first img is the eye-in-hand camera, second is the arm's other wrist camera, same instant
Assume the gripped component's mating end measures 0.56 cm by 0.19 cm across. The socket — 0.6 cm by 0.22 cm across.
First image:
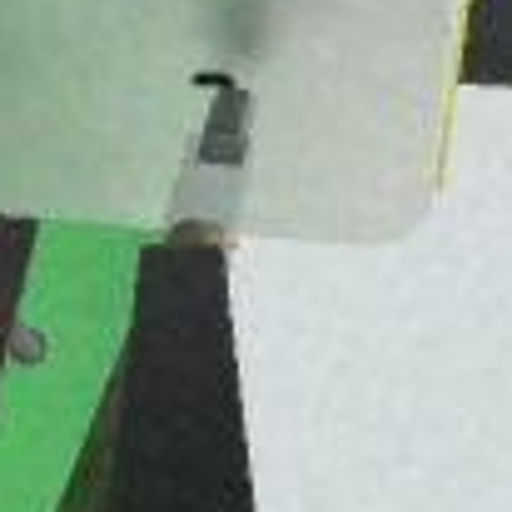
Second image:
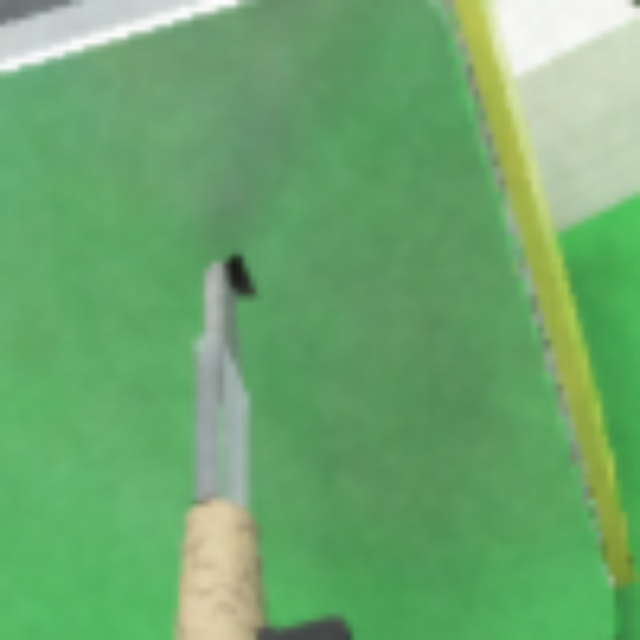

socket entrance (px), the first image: (213, 79)
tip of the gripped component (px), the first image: (235, 94)
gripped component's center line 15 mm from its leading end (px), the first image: (218, 165)
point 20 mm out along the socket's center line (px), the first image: (193, 178)
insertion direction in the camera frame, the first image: [0.11, -0.65, 0.76]
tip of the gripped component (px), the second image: (219, 283)
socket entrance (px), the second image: (237, 277)
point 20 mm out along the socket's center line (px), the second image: (245, 429)
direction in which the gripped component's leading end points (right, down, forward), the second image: [-0.02, -0.78, 0.62]
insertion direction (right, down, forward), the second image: [-0.04, -0.76, 0.65]
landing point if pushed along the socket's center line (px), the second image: (218, 255)
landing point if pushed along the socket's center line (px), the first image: (238, 76)

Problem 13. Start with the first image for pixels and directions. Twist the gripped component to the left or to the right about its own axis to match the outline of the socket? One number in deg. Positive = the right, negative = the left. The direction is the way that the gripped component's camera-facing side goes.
-1

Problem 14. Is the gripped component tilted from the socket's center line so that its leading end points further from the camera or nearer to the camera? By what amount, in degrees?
further, 2°

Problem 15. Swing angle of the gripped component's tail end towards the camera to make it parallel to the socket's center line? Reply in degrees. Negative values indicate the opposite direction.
-2

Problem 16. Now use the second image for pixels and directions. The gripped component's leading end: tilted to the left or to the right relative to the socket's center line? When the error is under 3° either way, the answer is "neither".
neither

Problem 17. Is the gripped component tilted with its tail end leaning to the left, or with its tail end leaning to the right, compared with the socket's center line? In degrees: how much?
left, 1°
